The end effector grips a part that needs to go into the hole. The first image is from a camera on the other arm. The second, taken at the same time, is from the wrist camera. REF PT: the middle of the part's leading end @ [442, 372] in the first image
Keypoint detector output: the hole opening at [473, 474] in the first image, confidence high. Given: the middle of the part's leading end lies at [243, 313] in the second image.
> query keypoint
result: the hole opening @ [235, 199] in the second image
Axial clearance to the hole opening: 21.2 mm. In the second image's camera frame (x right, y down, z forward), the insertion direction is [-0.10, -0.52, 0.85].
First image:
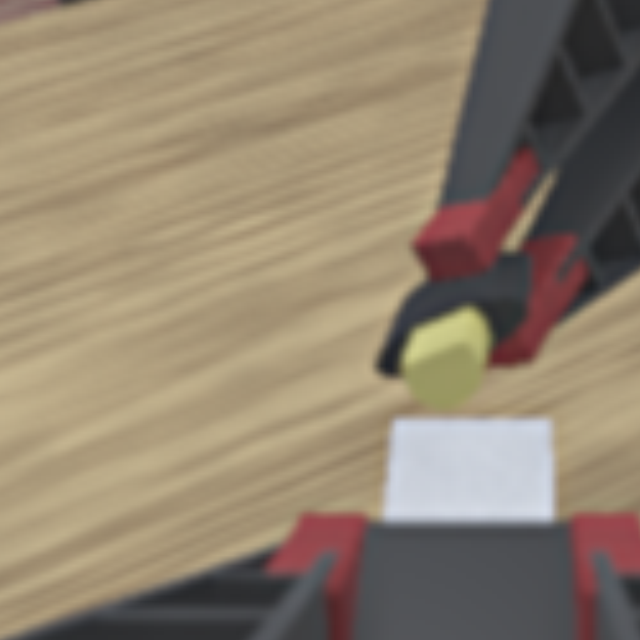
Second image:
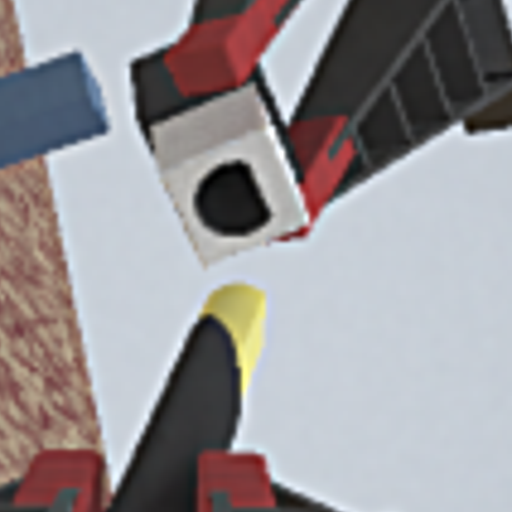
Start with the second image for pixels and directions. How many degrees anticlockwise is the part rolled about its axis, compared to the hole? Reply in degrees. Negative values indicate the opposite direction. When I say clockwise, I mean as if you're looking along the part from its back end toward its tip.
-23.7

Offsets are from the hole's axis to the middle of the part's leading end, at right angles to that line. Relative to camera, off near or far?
Far

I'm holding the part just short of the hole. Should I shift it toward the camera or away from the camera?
I should shift it toward the camera.

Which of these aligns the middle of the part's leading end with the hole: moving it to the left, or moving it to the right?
right

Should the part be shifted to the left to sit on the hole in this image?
No

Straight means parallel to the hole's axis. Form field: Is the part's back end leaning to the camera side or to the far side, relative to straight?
The back end leans 2.4° to the far side.

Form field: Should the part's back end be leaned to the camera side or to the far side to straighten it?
The back end should be leaned 2.4° to the camera side.

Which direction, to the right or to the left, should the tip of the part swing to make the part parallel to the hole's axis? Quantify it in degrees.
left, 22.3°

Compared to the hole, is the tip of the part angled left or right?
Right.

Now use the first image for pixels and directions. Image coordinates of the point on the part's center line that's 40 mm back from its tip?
[462, 293]

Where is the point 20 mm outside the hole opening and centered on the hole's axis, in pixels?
[477, 356]

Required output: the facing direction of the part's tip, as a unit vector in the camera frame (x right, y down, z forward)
[-0.03, 0.28, -0.96]

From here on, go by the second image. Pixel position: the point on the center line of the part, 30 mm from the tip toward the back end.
[172, 481]

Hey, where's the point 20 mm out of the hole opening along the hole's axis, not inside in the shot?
[254, 270]

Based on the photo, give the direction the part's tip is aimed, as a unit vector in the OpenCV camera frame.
[0.27, -0.61, 0.75]

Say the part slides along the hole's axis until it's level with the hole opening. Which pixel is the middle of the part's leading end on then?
[224, 234]

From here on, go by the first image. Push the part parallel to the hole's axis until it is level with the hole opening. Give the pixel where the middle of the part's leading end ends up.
[434, 497]
